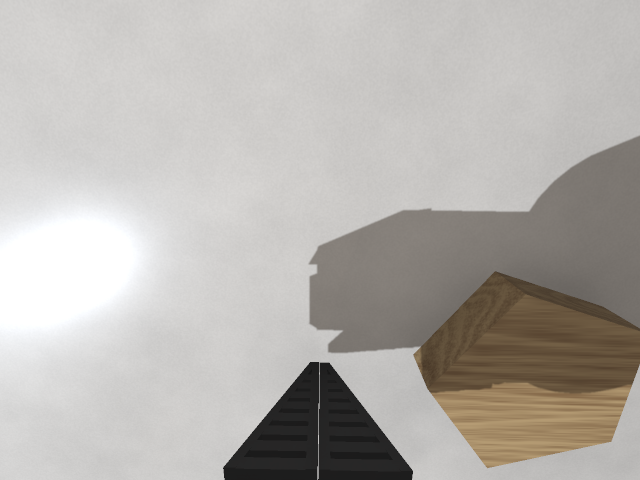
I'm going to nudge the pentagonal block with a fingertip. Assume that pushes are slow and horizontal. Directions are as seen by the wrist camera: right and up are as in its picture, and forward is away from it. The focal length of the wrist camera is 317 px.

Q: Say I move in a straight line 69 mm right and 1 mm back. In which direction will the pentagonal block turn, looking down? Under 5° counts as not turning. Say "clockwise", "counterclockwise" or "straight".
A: straight

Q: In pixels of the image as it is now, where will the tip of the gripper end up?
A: [502, 367]

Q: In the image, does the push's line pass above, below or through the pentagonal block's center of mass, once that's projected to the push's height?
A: Through it
